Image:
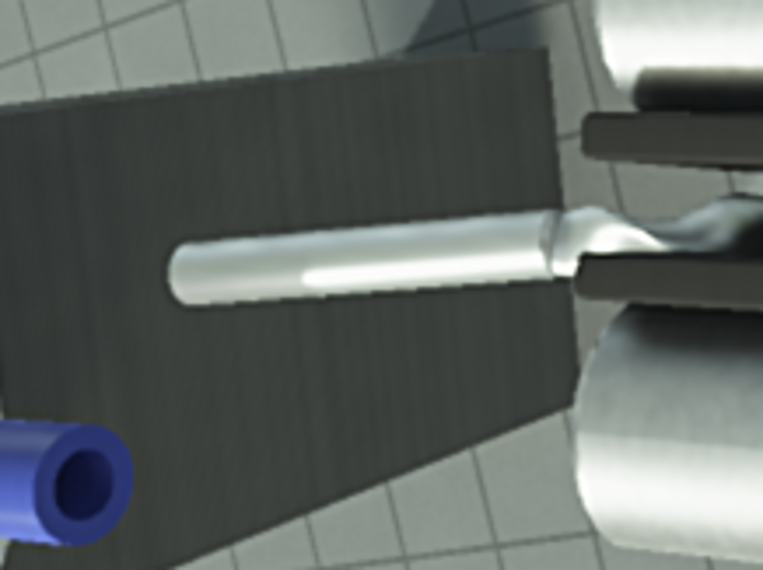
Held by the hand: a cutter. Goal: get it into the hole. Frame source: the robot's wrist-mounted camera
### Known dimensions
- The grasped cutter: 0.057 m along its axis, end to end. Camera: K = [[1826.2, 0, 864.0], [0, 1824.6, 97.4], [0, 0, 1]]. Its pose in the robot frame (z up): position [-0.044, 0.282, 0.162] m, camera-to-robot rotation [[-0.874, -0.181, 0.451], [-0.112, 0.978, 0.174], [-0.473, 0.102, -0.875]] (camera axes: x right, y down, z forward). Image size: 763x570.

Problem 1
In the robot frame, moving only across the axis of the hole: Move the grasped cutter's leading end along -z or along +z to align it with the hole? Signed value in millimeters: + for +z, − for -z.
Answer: 7
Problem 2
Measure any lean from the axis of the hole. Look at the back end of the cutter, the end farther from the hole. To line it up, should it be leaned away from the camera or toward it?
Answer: Toward it
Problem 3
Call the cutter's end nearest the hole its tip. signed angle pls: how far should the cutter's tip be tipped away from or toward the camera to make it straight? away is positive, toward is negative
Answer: +6°
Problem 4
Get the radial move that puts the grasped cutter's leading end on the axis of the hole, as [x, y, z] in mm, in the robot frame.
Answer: [-2.3, 10.2, 7.4]
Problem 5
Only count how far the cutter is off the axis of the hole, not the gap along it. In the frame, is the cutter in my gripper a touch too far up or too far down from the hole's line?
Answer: up
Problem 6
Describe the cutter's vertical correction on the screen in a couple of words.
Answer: Move it down
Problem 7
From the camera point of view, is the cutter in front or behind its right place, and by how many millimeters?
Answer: Behind, 4 mm
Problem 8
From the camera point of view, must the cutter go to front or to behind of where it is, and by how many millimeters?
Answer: To front, 4 mm
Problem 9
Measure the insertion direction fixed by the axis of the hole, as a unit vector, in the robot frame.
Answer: [0.97, 0.22, 0.00]
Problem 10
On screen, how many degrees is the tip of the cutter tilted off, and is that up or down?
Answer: 5°, down
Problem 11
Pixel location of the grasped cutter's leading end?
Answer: [187, 274]
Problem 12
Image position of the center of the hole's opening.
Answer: [84, 484]
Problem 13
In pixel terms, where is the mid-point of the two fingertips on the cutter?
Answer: [666, 208]
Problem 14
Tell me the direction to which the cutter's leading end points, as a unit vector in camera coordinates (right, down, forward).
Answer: [-0.92, 0.10, 0.37]
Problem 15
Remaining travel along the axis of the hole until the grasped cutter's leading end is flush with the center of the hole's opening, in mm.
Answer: 1 mm
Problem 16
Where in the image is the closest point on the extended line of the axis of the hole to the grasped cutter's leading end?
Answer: [101, 486]
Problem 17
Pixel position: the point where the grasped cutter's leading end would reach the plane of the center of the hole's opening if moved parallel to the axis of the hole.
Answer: [170, 274]
